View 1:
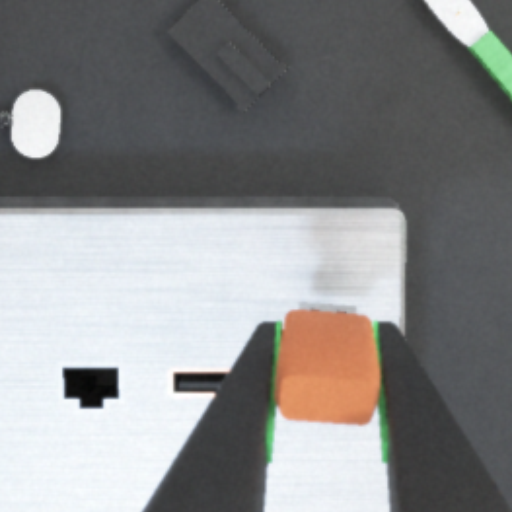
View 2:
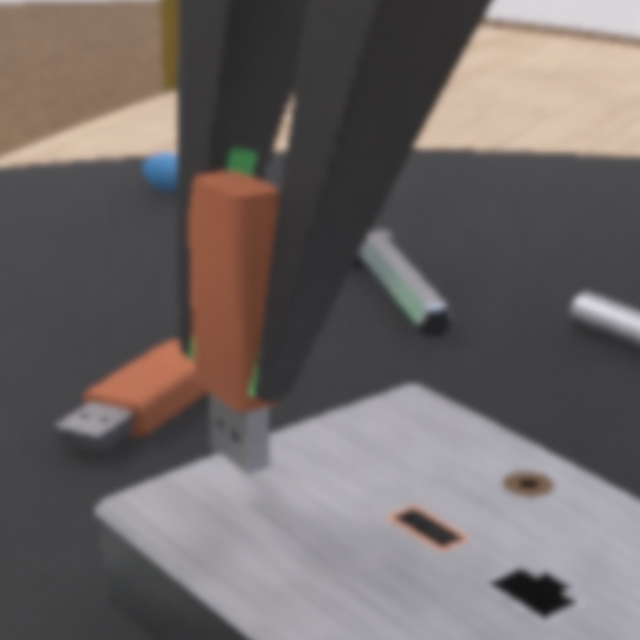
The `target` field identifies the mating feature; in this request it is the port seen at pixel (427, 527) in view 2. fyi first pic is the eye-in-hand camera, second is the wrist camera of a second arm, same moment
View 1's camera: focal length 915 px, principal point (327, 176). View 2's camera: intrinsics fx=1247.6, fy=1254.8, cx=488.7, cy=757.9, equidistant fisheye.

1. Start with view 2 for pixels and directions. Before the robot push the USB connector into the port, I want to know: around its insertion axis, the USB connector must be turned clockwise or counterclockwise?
Counterclockwise
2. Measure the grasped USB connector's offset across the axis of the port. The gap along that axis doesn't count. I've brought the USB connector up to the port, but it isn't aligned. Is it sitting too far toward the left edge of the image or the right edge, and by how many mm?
The left edge, 30.2 mm
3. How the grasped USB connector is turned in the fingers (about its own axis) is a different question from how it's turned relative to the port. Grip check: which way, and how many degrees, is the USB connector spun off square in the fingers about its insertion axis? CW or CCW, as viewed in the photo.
CW 4.6°
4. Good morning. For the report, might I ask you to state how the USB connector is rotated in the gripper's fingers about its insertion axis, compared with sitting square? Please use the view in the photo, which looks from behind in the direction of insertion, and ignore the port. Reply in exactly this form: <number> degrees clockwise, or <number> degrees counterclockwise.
4.6 degrees clockwise
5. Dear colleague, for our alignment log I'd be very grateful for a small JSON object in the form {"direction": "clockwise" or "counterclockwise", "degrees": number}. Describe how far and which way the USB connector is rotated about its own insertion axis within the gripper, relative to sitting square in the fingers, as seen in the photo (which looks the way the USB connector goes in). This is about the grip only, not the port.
{"direction": "clockwise", "degrees": 4.6}
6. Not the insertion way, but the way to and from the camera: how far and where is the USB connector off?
11.5 mm too far from the camera
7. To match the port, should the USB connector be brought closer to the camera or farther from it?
Closer
